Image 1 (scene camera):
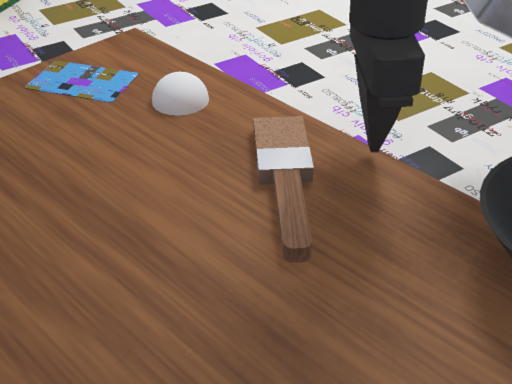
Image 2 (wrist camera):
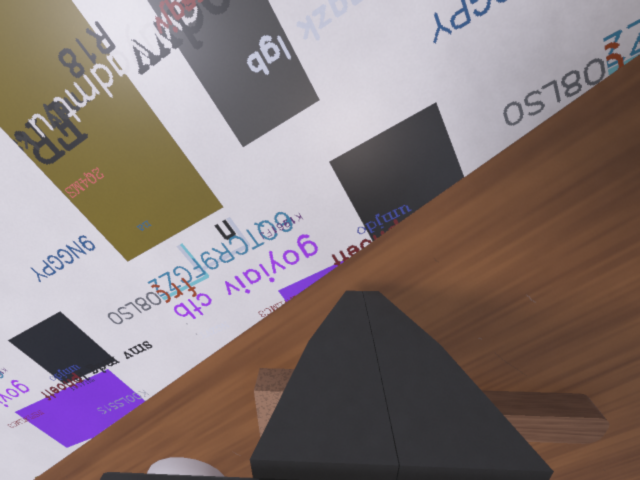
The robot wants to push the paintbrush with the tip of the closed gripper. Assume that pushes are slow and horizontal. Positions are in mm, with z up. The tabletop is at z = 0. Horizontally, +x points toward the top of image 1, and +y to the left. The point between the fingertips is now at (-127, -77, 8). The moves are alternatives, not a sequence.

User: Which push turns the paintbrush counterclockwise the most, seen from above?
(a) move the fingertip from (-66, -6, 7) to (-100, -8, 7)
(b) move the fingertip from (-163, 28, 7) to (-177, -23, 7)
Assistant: (b)

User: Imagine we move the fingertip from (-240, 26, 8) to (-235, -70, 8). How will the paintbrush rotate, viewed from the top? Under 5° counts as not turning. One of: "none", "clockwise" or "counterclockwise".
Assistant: counterclockwise

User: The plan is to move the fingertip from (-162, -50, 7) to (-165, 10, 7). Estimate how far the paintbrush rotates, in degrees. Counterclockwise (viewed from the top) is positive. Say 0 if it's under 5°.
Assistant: -26

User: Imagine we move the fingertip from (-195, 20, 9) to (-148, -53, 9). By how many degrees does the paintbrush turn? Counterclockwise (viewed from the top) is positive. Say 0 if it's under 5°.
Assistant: 44

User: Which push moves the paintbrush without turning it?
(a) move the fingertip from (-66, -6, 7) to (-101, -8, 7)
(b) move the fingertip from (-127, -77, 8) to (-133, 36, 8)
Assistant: (a)

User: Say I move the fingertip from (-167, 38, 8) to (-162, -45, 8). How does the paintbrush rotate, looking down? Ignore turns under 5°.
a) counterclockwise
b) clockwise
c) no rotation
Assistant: a
